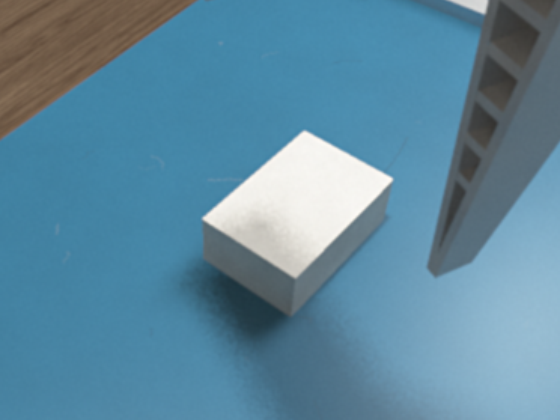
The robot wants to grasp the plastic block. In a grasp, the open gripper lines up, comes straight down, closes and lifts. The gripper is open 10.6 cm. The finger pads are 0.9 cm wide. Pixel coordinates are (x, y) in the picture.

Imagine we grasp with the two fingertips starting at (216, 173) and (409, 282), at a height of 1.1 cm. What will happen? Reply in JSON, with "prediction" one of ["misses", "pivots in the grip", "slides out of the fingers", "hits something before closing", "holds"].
{"prediction": "holds"}
